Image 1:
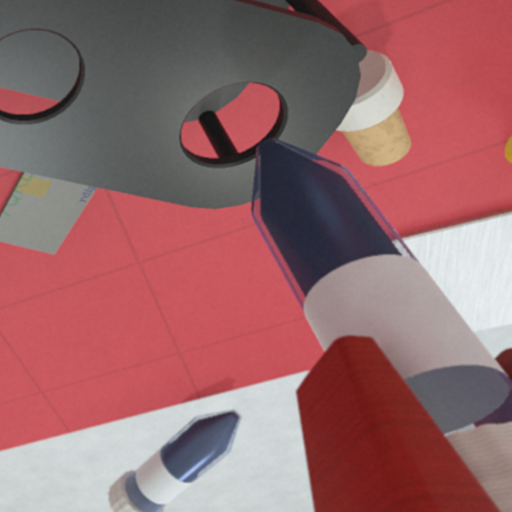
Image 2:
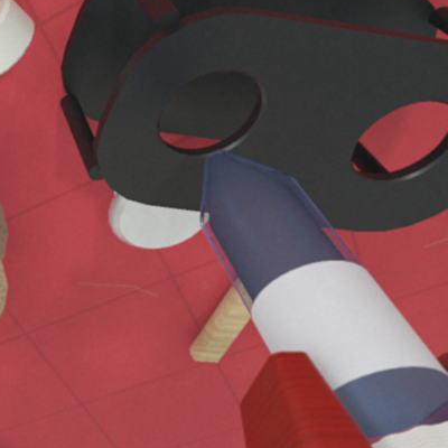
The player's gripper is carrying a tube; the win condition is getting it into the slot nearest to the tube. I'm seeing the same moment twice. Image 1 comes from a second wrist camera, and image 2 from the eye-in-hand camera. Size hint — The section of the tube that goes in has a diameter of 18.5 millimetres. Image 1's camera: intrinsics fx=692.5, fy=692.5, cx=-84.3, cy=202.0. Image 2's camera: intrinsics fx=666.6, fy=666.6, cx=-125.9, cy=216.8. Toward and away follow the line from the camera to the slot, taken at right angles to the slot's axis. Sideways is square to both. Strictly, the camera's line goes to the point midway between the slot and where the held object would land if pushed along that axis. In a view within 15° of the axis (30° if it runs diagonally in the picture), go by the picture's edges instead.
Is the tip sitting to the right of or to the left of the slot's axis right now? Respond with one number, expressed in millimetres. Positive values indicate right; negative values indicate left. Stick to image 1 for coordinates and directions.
3.8
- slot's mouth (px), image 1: (233, 127)
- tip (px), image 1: (268, 147)
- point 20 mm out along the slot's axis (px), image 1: (267, 184)
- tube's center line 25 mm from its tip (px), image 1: (321, 229)
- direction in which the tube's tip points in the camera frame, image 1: [0.00, -0.65, 0.76]
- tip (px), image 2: (216, 158)
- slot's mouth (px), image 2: (210, 116)
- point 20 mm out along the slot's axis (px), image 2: (248, 170)
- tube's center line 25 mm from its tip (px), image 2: (268, 237)
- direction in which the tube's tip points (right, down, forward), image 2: [0.00, -0.65, 0.76]
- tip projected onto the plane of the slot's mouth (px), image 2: (196, 128)
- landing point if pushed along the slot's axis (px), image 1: (248, 116)
